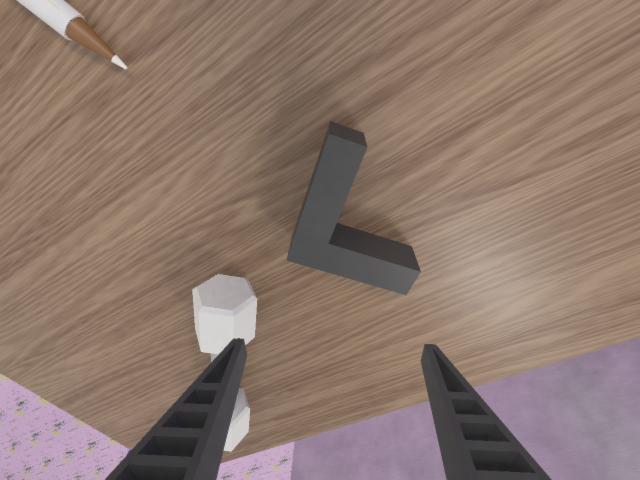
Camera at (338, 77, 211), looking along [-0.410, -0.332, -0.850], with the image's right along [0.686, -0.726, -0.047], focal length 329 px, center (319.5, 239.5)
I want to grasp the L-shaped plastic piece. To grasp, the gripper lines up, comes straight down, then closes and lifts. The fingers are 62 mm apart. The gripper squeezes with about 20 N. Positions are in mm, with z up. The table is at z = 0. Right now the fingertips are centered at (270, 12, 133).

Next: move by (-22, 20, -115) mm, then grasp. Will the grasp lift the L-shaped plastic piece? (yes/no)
no

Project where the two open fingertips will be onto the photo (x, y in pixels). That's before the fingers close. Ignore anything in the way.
(242, 207) and (336, 209)

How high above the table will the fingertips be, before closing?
18 mm

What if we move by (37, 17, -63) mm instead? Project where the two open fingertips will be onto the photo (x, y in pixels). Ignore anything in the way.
(298, 179) and (436, 180)

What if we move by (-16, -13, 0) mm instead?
(248, 383) and (409, 389)

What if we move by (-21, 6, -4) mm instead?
(205, 356) and (366, 361)

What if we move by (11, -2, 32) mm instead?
(248, 430) and (492, 441)
